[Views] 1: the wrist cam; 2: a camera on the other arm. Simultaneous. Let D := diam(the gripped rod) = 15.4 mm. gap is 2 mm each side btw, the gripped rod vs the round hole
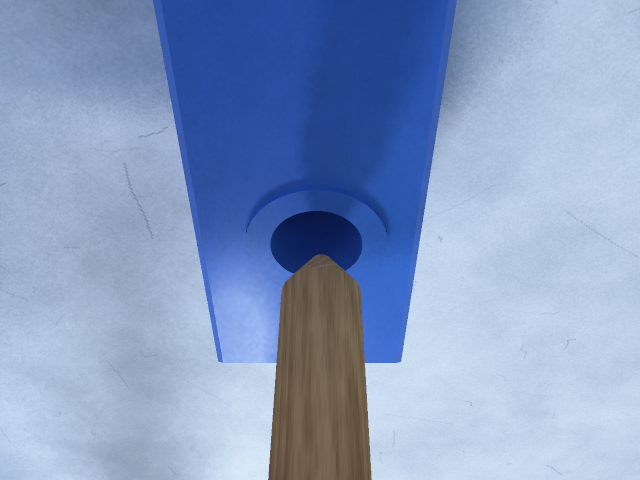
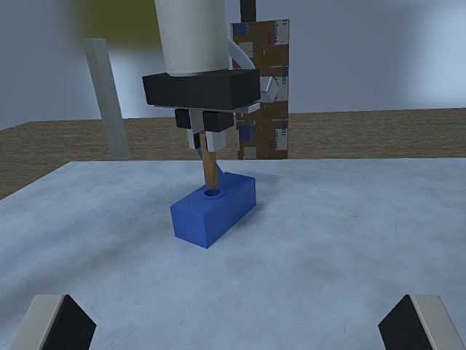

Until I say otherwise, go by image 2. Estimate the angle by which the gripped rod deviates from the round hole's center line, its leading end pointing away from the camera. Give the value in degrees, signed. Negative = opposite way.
0
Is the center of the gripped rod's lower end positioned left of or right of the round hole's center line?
Right
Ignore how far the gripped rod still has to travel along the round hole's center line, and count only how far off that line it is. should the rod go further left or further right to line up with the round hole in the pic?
further left
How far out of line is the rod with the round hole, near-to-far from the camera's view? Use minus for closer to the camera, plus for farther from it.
-1 mm
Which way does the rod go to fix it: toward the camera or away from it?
Away from the camera, 1 mm.
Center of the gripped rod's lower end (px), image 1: (321,261)
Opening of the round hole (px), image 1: (316,246)
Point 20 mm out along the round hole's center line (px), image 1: (316,320)
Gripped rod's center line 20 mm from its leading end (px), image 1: (320,339)
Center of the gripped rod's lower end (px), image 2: (212,189)
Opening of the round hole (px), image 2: (212,192)
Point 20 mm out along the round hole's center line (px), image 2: (210,177)
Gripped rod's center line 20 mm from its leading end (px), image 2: (210,173)
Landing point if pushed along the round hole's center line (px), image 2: (212,192)
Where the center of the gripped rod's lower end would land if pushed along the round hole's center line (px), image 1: (321,246)
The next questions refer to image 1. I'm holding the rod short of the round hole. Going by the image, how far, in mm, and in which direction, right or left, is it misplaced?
1 mm, right
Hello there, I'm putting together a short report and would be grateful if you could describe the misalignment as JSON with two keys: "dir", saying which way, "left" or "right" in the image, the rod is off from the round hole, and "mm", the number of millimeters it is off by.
{"dir": "right", "mm": 1}
